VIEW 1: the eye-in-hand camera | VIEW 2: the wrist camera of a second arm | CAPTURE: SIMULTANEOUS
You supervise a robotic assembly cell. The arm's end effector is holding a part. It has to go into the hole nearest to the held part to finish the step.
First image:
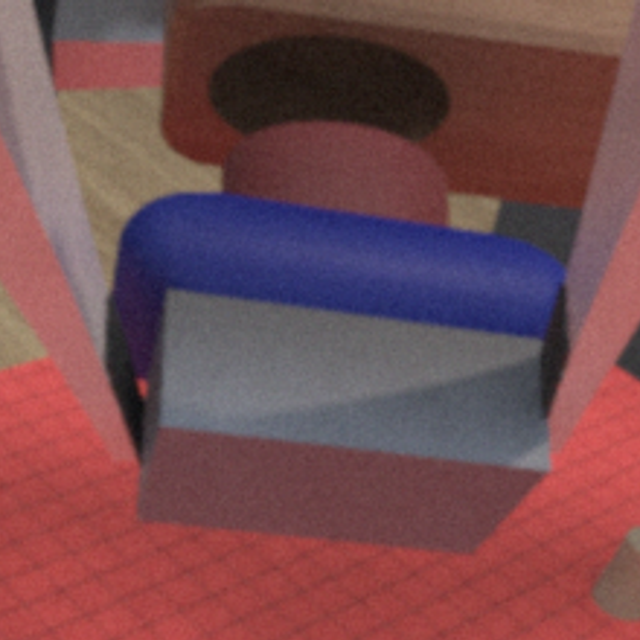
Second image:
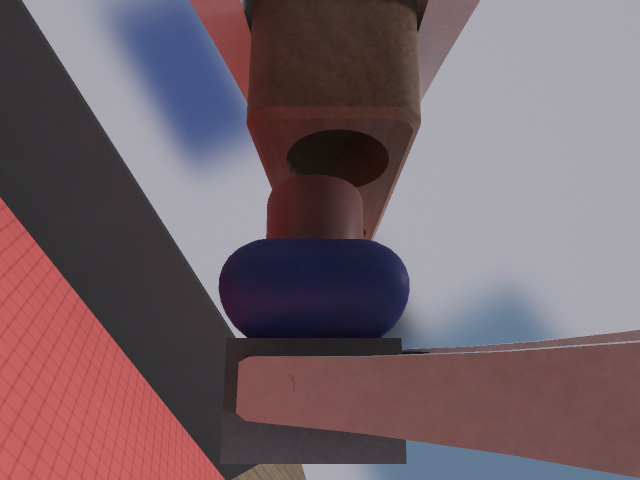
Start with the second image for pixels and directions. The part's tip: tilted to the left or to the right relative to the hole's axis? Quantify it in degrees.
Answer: Left, 0.7 degrees
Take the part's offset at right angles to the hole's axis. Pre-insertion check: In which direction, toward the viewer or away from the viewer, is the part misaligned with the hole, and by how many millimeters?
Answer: Away from the viewer, 1.9 mm
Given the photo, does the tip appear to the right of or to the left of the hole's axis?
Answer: Left
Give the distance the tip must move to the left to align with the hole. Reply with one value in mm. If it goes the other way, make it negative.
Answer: -4.8
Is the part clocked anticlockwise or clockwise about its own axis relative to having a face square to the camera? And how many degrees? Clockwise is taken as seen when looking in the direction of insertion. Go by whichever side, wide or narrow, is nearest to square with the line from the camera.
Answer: Anticlockwise, 0.1 degrees
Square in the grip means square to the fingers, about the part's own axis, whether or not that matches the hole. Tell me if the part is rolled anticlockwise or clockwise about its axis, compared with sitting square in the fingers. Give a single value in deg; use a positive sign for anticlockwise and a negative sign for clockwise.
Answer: -14.6
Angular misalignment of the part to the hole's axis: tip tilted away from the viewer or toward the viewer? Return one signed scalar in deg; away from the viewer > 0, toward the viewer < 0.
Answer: 1.0
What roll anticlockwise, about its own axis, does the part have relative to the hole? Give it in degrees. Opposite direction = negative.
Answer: -2.1
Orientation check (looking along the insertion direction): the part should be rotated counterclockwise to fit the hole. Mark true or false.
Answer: True
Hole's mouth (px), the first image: [329, 100]
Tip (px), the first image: [335, 175]
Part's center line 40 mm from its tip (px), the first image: [333, 442]
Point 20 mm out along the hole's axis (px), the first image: [330, 230]
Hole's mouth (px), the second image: [337, 164]
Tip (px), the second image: [315, 200]
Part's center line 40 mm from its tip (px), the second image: [314, 392]
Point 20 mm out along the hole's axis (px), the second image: [336, 253]
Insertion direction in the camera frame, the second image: [0.01, -0.97, 0.23]
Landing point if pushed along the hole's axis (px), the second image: [315, 167]
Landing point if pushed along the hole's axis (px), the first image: [335, 126]
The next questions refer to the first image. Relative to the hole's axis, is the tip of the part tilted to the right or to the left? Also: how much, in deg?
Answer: Right, 0.8 degrees
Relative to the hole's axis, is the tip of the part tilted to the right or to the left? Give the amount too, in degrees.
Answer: Right, 0.8 degrees
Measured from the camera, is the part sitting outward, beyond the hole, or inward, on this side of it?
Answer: Outward
